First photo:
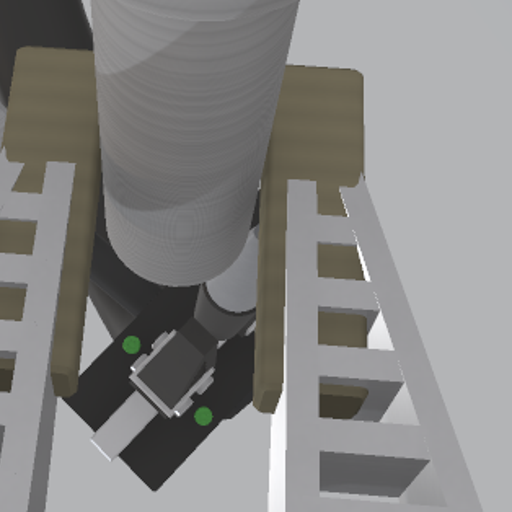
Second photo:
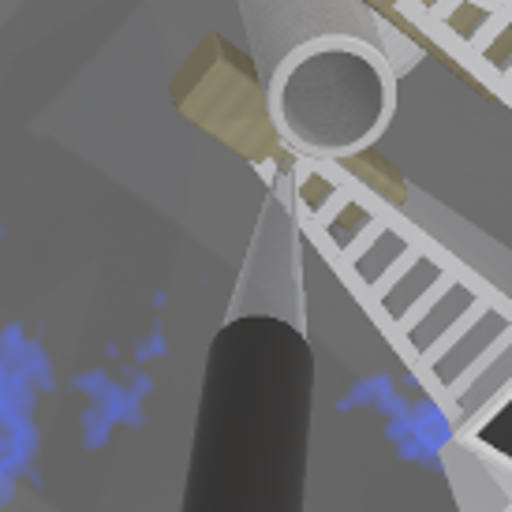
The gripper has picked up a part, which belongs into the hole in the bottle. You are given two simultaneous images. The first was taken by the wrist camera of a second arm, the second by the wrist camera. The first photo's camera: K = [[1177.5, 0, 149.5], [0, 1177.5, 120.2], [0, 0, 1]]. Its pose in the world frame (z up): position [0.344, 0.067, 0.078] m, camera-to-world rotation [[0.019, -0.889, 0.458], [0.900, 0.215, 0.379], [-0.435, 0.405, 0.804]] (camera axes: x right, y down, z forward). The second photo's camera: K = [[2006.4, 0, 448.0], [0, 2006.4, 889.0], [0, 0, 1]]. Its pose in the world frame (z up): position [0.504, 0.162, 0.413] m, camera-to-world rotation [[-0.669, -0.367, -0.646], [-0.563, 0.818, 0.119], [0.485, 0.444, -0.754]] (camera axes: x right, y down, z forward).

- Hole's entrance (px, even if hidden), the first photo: [177, 219]
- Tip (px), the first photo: [262, 232]
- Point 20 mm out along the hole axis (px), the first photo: [173, 281]
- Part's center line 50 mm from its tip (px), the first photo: [238, 278]
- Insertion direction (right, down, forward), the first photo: [0.01, -0.46, -0.89]
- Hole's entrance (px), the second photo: [332, 100]
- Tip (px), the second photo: [286, 164]
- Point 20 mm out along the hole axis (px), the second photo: [361, 189]
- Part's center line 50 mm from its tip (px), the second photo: [262, 350]
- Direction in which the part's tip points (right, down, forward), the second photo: [-0.01, -0.65, 0.76]
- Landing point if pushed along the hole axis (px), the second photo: [284, 159]
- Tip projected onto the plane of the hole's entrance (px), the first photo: [263, 228]

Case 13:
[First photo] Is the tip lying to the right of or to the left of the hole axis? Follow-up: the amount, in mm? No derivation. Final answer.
Right, 9.3 mm

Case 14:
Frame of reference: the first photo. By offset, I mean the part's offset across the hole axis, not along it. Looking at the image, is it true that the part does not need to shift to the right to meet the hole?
Yes

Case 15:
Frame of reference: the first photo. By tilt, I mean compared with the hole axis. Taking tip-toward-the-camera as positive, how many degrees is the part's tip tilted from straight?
14 degrees

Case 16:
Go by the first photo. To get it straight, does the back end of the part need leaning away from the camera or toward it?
Toward the camera

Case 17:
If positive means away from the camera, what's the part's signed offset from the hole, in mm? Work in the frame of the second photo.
+5.5 mm

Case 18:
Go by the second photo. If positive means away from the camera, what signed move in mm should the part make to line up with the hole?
-5.5 mm

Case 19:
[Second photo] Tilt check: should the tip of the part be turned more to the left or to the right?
left

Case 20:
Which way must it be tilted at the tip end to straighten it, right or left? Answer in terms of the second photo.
left
